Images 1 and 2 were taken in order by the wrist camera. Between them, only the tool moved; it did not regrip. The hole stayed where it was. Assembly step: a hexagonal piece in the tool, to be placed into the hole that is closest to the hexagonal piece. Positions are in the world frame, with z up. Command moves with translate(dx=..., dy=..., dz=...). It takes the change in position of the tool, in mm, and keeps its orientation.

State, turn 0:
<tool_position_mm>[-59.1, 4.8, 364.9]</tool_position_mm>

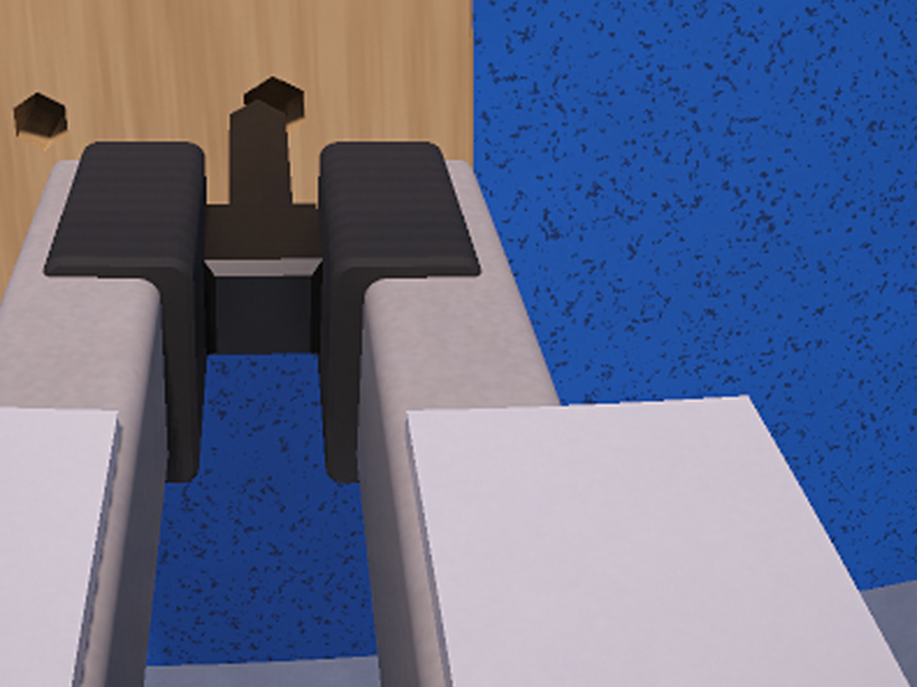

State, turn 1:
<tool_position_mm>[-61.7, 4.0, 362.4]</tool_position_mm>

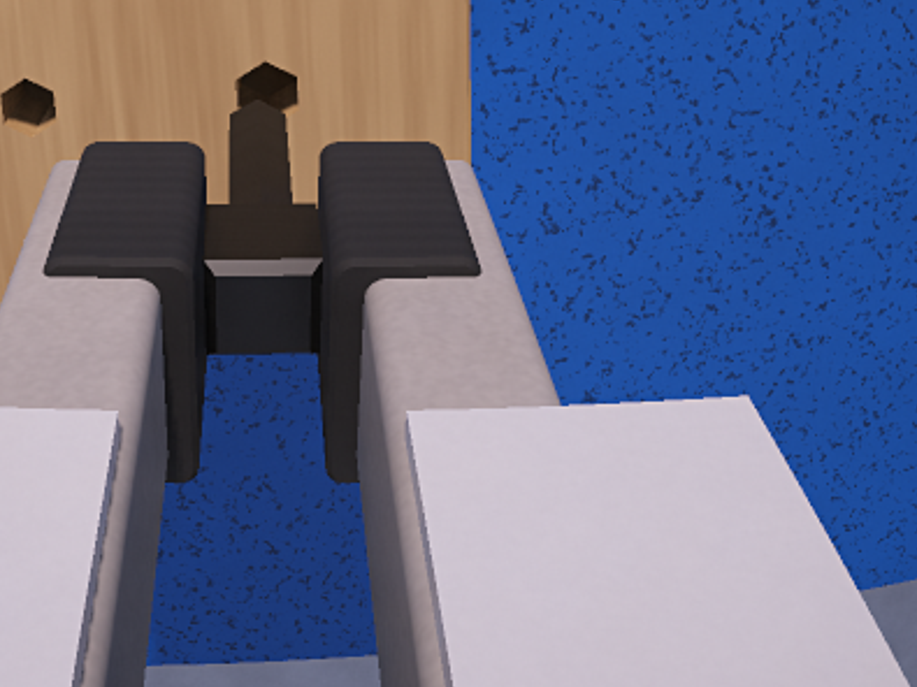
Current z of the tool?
362.4 mm
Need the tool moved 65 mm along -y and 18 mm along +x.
translate(dx=18.0, dy=-65.0, dz=0.0)
